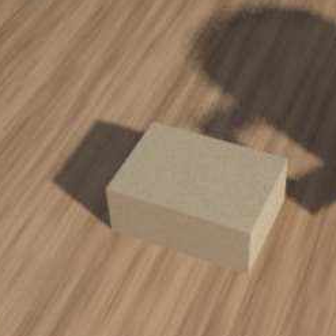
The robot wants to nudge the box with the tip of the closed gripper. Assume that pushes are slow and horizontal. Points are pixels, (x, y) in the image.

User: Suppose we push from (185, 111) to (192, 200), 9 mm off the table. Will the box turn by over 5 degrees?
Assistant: Yes.
